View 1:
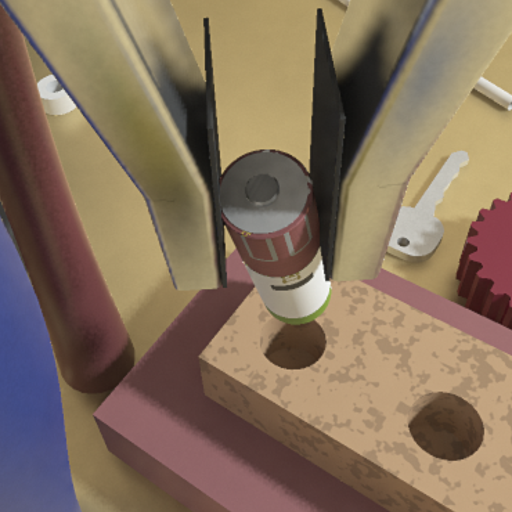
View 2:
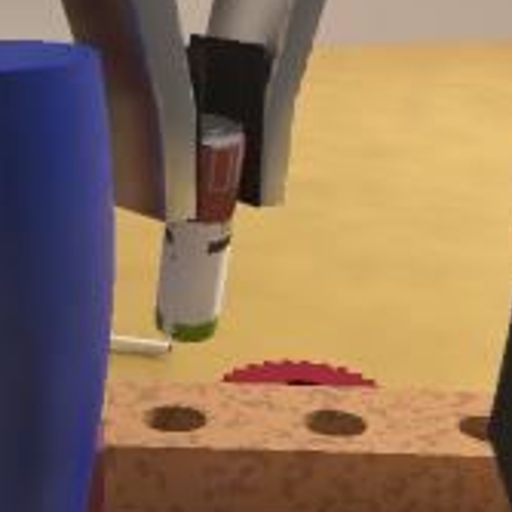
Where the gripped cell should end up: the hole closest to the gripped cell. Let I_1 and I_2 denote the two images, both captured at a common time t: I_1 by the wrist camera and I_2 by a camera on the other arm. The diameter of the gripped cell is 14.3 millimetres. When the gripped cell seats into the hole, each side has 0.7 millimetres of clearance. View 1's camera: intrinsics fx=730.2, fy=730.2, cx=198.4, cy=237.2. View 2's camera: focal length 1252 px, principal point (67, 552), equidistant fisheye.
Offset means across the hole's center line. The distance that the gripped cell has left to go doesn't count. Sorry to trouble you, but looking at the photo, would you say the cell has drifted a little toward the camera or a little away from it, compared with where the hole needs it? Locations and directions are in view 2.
toward
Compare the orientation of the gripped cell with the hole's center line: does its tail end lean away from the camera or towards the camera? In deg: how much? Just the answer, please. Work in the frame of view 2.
19° towards
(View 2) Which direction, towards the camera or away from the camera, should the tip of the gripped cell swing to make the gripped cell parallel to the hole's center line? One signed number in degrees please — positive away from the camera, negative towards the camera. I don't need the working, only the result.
-19
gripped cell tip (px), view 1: (296, 291)
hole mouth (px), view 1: (292, 340)
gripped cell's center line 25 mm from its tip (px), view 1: (282, 250)
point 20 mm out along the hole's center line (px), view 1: (294, 291)
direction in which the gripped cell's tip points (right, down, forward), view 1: [0.22, 0.35, 0.91]
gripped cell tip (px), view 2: (185, 323)
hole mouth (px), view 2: (173, 418)
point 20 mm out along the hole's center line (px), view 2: (176, 337)
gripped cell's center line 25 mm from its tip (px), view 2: (197, 231)
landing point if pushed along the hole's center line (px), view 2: (182, 423)
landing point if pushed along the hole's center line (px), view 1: (294, 351)
